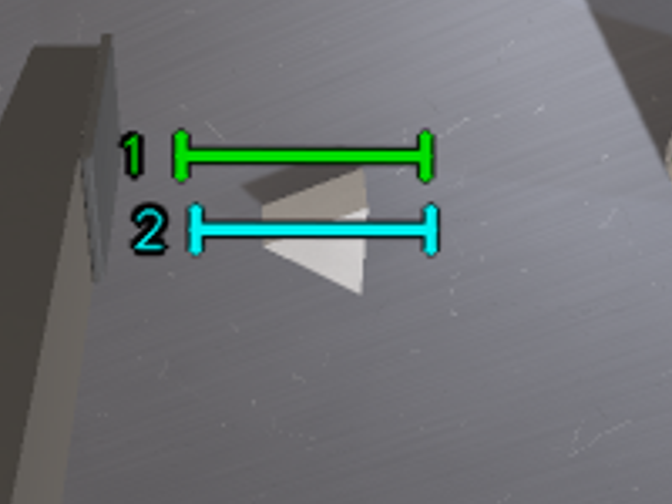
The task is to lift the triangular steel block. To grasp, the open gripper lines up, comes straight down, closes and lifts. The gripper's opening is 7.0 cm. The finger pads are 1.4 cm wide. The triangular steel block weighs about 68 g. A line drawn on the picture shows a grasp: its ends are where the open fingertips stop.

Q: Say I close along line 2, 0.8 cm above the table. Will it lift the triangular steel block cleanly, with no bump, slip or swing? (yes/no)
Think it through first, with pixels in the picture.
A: Open fingertips: (195, 229) and (431, 229)
Way in: clear.
The fingers overlap it by 0.9 cm from their tips.
Width at the pads: 2.8 cm
Once gripped, the pads press on it head-on.
Weight: about 68 g
Center of mass: (329, 229), 0.4 cm horizontally from the middle of where it's gripped
The pads can hold that.
Answer: yes
